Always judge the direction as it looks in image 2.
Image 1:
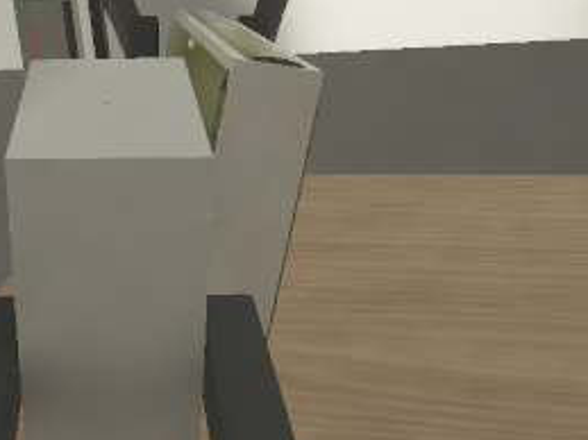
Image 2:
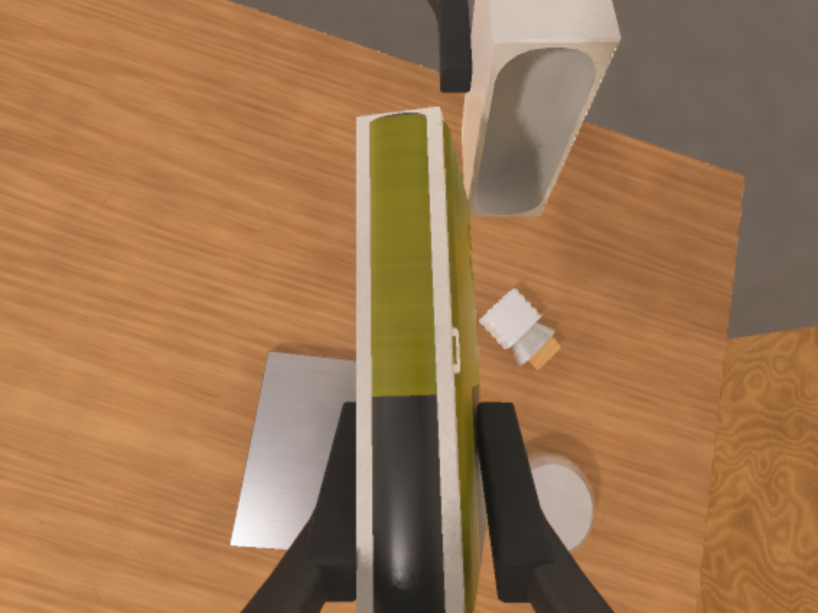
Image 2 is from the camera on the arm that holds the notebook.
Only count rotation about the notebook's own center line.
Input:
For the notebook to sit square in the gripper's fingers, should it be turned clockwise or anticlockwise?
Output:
Clockwise
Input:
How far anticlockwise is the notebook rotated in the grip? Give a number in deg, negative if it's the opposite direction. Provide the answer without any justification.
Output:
+10
